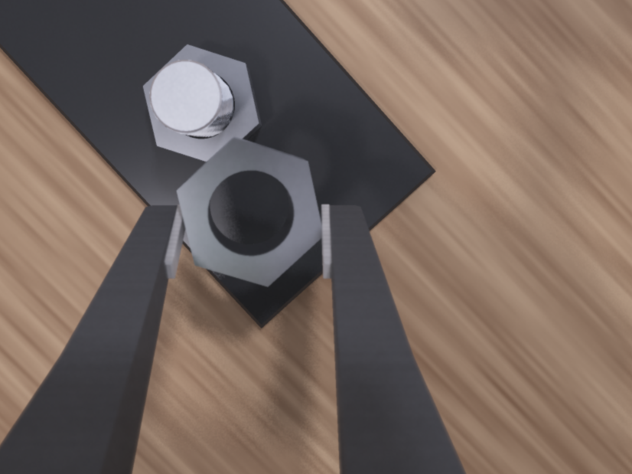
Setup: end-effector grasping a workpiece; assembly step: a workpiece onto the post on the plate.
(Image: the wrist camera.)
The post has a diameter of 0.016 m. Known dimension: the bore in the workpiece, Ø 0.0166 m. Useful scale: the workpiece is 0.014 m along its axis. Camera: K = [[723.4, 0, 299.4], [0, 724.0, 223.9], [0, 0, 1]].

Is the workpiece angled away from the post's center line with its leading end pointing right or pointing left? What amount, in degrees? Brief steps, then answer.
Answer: Leading end at [249, 205]
10 mm back along its center line: [250, 211]
If it were straight, that would be at [246, 208]
The difference has a component of 4.6 px right
At about 5.08 px/mm, that's 4.6 / 5.08 = 0.9 mm
Its rear end leans asin(0.9 / 10) = 5° that way, so its leading end points left
Answer: 5° left

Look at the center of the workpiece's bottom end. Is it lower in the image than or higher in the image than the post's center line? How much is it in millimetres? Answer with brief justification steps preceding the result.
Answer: Leading end at [249, 205], post at [185, 96]
Gap along the axis ≈ 2.6 mm
Pushed straight on, it lands at [250, 204]
Its miss has a component of 108.3 px down in the image
Scale that way ≈ 4.73 px/mm
Offset = 108.3 / 4.73 = 22.9 mm
Answer: 22.9 mm lower

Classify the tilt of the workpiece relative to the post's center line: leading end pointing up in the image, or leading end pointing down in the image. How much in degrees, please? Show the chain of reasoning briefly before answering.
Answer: Leading end at [249, 205]
10 mm back along its center line: [250, 211]
If it were straight, that would be at [246, 208]
The difference has a component of 2.6 px down in the image
At about 5.07 px/mm, that's 2.6 / 5.07 = 0.5 mm
Its rear end leans asin(0.5 / 10) = 3° that way, so its leading end points up in the image
Answer: 3° up

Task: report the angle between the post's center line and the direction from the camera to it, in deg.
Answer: 10

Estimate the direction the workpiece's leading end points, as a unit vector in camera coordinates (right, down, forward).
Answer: [-0.09, -0.14, 0.99]
